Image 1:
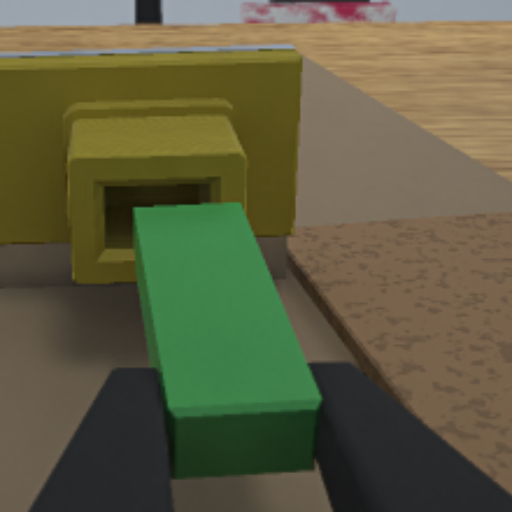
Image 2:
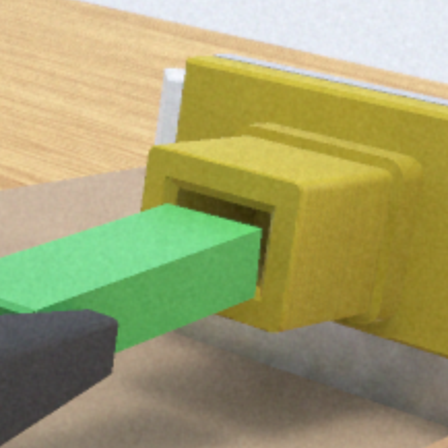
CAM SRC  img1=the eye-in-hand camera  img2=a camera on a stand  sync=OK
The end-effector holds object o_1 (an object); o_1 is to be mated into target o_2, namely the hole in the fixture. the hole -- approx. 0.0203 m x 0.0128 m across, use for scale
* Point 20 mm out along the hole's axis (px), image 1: (163, 262)
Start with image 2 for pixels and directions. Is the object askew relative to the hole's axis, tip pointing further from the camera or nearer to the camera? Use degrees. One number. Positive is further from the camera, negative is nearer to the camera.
0
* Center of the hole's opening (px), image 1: (157, 220)
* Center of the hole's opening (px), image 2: (212, 237)
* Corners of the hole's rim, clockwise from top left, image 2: (171, 188), (265, 214), (253, 288), (161, 259)
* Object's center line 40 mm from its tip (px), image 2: (60, 304)
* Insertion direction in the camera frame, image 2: [0.71, -0.18, 0.68]
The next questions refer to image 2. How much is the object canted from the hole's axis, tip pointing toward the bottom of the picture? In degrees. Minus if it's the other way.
-7
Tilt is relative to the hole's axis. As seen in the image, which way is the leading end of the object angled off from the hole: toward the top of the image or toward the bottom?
top
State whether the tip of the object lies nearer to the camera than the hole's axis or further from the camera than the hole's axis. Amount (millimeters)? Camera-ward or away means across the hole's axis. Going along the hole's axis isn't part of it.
Nearer, 4.5 mm
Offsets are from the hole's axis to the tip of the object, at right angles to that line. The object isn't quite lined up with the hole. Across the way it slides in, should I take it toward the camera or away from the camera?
away
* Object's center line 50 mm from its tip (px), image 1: (233, 404)
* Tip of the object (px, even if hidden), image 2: (213, 248)
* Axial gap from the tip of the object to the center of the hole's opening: 5.9 mm
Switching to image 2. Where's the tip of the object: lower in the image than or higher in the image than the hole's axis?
Lower
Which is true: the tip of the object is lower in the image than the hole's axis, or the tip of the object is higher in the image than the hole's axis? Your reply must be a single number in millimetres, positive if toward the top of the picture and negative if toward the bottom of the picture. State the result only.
-1.9
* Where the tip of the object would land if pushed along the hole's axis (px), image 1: (183, 220)
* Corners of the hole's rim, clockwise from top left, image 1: (103, 189), (211, 186), (211, 249), (105, 253)
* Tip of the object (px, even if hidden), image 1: (186, 231)
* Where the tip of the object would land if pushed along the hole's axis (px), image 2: (234, 245)
